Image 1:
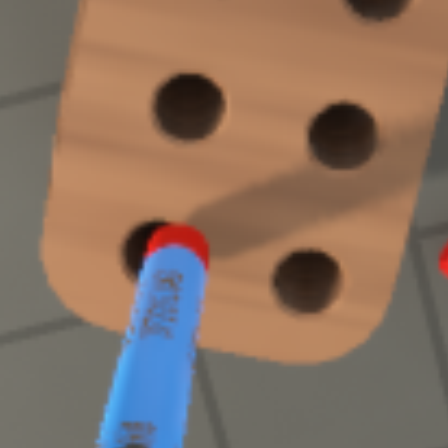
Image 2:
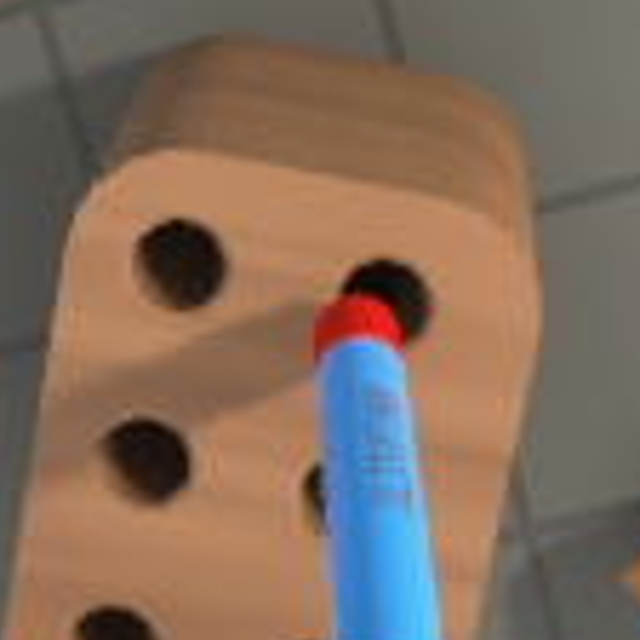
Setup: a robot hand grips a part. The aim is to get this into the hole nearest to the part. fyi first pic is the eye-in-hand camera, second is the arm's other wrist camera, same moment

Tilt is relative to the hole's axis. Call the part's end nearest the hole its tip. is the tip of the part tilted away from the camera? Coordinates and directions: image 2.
no
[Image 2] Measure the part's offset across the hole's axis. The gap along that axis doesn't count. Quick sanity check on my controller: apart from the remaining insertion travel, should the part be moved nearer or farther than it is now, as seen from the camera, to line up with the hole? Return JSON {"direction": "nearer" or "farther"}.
{"direction": "nearer"}
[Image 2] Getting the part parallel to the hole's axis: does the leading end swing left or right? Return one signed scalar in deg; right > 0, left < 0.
4
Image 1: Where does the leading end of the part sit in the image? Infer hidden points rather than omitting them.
(178, 251)
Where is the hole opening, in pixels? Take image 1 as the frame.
(158, 254)
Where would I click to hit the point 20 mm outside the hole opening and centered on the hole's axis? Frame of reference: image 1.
(159, 308)
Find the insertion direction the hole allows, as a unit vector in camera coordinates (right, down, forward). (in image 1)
[0.01, -0.33, 0.94]
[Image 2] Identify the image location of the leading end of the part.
(355, 331)
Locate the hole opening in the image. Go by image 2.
(382, 307)
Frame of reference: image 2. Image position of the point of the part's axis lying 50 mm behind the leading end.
(377, 546)
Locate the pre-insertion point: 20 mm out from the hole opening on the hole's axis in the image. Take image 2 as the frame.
(377, 365)
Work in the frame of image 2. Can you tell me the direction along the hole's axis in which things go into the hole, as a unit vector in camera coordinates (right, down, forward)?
[0.01, -0.33, 0.94]
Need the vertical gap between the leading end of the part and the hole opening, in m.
0.0032 m
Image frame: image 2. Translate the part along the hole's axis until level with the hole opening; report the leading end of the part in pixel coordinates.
(356, 322)
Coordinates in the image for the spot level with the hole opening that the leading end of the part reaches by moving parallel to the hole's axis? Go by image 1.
(178, 243)
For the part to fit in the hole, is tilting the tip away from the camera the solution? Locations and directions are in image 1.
No
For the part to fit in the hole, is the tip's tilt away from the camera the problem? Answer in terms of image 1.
Yes
